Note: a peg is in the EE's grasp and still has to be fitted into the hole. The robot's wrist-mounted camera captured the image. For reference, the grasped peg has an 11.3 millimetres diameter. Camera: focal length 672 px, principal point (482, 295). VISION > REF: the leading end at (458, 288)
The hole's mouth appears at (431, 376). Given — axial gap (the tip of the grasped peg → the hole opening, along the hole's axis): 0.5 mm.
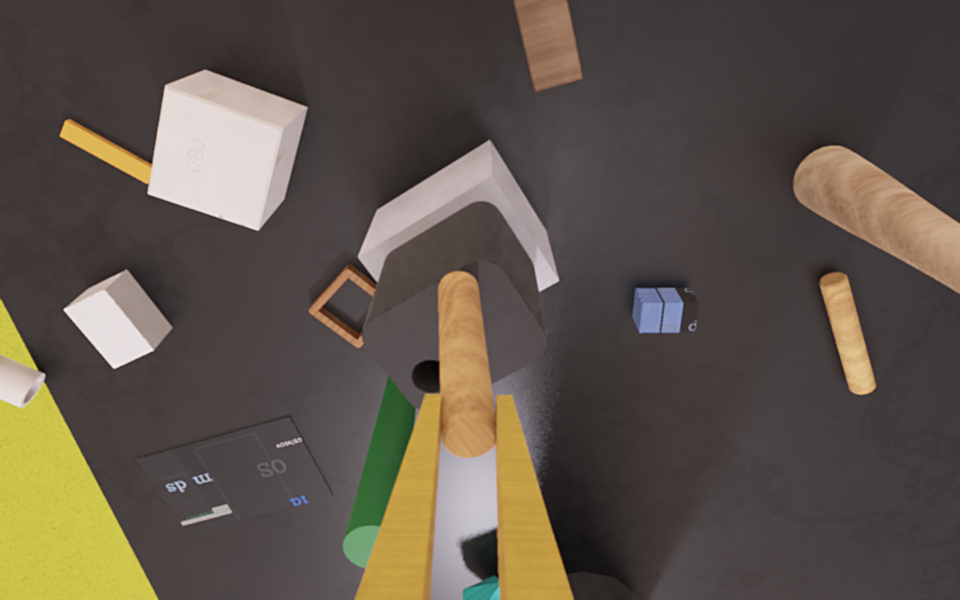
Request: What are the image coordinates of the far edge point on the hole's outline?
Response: (429, 392)
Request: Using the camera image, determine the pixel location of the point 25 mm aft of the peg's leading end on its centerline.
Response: (461, 335)
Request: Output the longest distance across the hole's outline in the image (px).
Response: 39
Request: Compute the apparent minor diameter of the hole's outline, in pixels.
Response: 33
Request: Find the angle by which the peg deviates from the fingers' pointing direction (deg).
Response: 3.7
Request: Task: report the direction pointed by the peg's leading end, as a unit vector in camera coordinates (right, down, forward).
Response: [-0.07, -0.48, 0.88]
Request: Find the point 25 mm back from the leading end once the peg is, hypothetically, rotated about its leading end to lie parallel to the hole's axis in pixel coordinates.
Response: (455, 331)
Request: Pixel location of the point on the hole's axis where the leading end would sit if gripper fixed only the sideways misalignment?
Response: (431, 377)
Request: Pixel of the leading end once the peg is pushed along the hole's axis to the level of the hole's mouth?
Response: (458, 287)
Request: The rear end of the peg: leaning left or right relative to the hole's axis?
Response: right
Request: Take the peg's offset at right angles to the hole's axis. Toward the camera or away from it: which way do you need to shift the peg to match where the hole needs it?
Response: Away
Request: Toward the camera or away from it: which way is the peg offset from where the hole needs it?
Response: Toward
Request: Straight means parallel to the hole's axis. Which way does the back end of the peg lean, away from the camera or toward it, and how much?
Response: Away from the camera, 2.1 degrees.
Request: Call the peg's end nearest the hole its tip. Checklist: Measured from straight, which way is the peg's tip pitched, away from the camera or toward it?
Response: The tip is pitched 2.1° toward the camera.
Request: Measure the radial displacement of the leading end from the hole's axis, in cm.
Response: 3.1
